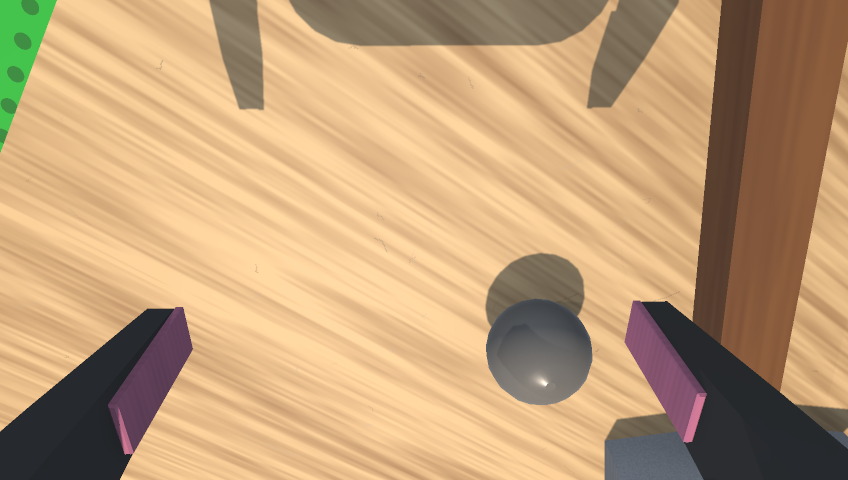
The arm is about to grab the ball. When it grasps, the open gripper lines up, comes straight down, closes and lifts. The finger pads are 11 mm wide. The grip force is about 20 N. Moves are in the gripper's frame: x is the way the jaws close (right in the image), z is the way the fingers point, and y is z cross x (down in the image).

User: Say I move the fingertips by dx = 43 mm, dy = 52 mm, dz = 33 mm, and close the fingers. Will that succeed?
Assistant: No

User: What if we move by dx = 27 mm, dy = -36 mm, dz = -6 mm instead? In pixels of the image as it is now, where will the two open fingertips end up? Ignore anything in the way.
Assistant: (298, 167) and (834, 163)

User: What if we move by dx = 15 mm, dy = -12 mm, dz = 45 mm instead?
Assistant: (297, 192) and (627, 189)
